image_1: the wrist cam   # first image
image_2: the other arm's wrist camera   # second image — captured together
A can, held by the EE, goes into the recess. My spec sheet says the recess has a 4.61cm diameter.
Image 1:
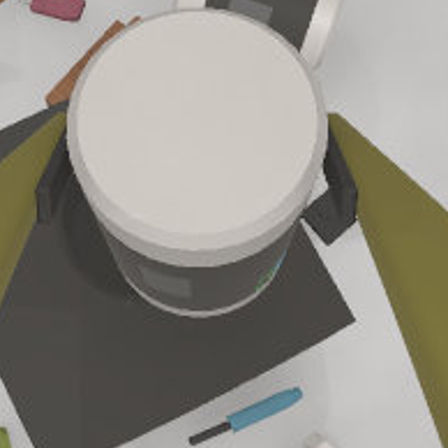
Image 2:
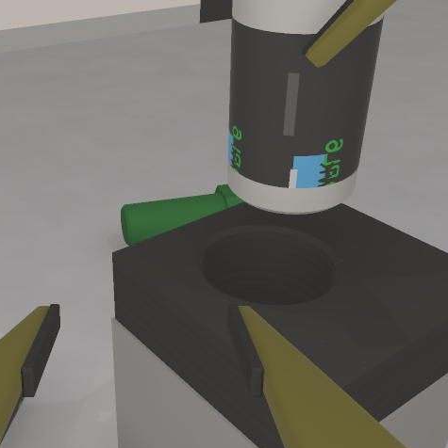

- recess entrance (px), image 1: (144, 211)
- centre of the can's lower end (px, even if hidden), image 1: (199, 231)
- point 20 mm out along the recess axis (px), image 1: (141, 192)
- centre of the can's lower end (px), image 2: (289, 185)
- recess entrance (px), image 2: (268, 261)
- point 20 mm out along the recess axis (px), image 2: (274, 209)
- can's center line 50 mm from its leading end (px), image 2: (304, 33)
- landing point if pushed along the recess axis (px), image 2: (282, 237)
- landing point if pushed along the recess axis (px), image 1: (196, 247)
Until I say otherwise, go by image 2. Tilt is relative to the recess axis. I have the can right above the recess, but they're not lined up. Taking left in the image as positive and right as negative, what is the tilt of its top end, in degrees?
2°
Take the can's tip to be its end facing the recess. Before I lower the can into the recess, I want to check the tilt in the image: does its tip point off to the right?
Yes
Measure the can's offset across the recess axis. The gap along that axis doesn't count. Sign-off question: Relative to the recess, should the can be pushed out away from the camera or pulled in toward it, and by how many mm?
In toward the camera, 16.8 mm
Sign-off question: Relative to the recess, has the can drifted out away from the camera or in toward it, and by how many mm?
Out away from the camera, 16.8 mm
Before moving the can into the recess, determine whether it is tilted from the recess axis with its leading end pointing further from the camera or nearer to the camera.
further
